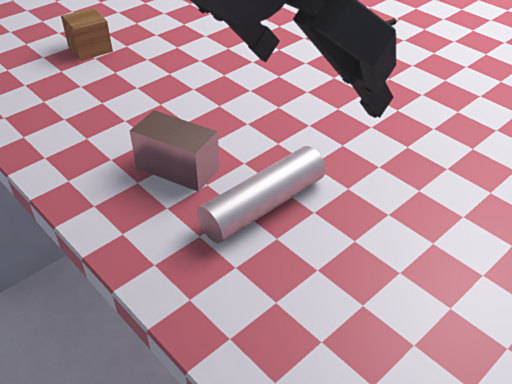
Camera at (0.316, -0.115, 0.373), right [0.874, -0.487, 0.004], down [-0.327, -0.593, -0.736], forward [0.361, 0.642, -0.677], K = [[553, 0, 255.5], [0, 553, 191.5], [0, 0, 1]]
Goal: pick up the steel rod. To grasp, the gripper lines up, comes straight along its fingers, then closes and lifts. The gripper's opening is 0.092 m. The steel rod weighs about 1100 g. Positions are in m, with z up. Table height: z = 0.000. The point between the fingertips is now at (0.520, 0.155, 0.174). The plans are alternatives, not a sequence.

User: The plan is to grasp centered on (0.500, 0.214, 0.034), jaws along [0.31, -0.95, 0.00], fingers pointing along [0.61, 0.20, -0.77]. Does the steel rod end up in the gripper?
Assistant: No

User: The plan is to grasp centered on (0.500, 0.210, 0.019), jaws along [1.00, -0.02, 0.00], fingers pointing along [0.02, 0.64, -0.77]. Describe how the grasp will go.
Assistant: A finger hits the steel rod on the way in.

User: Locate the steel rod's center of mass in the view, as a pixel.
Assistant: (263, 192)

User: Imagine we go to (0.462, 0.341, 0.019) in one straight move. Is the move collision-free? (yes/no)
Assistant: no
